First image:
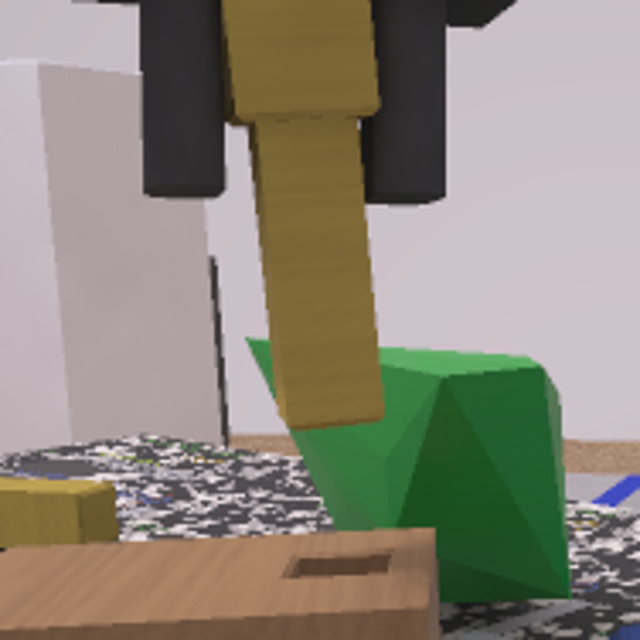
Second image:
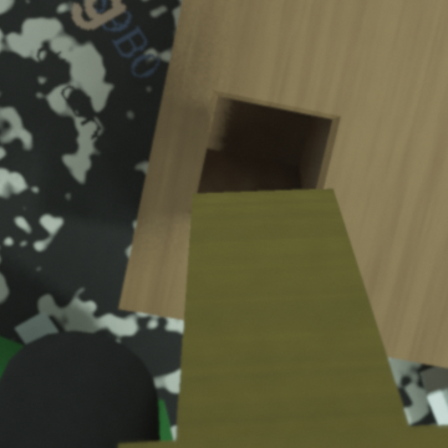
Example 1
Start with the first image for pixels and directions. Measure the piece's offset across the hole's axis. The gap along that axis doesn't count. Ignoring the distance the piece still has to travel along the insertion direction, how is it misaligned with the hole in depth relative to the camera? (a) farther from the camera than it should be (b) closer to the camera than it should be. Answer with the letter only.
a
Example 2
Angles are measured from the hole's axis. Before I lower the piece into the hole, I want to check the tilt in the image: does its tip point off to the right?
Yes
